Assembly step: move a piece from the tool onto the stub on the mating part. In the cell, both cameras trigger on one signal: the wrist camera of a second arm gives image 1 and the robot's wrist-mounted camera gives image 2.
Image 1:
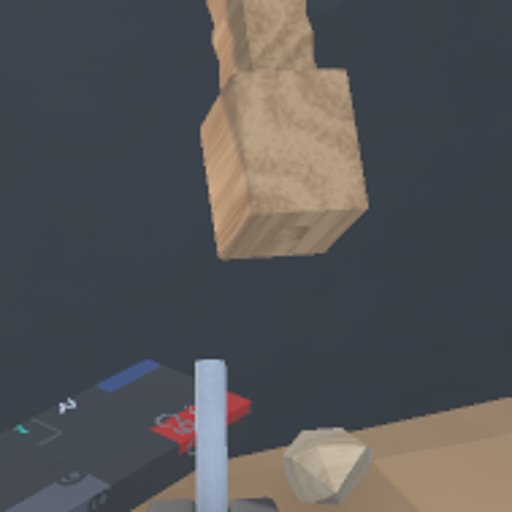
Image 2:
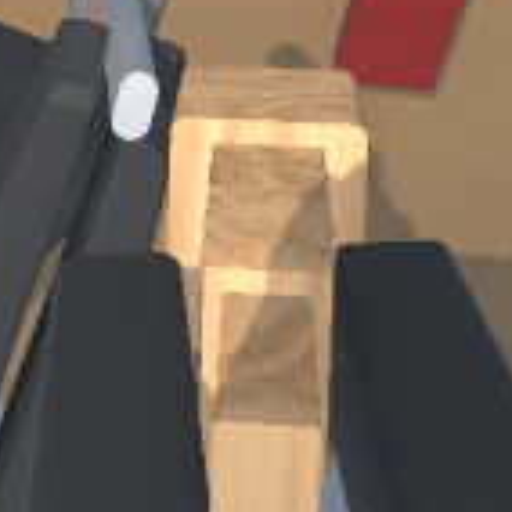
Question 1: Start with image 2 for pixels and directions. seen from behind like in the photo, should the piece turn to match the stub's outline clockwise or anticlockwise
clockwise
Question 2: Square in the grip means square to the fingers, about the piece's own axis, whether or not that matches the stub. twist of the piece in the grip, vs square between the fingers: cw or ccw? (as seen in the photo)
cw
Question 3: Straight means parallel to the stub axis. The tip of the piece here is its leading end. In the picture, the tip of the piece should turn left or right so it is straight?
left
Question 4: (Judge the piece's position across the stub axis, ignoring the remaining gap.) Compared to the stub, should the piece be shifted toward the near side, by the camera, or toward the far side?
Toward the near side, 3.2 mm.
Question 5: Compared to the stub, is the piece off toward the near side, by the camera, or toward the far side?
Toward the far side, 3.2 mm.
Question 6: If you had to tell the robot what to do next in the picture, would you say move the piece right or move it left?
I'd say move it left.
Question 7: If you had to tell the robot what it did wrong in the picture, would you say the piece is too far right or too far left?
I'd say it's too far right.
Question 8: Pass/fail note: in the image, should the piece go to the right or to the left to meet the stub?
To the left
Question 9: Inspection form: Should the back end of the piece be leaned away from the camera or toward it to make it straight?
The back end should be leaned 3° away from the camera.
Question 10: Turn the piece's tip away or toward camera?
toward
